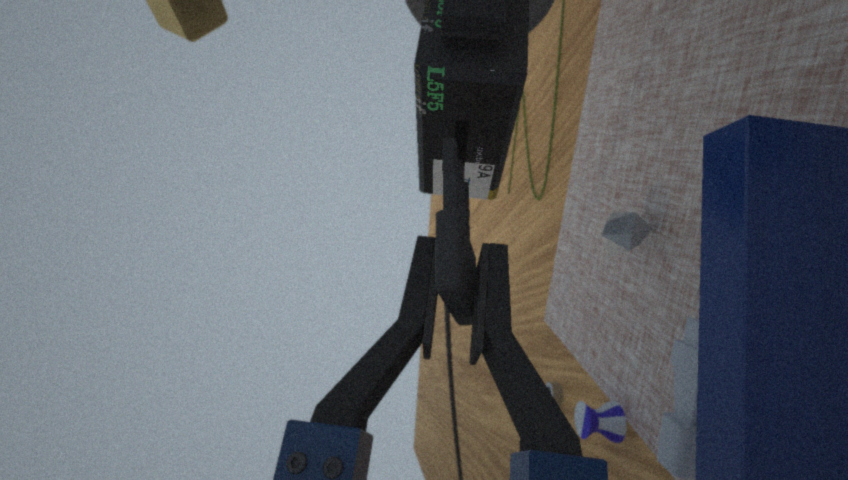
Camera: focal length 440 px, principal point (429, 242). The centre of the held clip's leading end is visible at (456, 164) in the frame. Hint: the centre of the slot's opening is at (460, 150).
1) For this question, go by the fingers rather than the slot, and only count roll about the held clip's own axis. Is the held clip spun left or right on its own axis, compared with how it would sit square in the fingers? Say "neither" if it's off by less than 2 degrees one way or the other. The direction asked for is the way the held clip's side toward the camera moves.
Left
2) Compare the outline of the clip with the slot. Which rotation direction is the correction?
Clockwise
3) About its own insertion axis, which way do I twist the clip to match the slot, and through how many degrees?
Clockwise, through 13 degrees.
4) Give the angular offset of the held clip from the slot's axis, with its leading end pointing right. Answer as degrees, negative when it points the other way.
-6
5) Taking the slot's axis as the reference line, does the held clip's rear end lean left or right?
Right
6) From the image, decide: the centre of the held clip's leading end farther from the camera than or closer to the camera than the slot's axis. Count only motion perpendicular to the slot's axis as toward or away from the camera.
Closer
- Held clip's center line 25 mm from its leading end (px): (457, 229)
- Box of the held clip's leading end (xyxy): [442, 137, 468, 187]
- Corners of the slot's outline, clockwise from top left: (455, 119), (469, 120), (463, 176), (451, 175)
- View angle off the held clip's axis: 53 degrees
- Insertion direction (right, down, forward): [0.12, -0.89, 0.44]
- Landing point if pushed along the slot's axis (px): (458, 145)
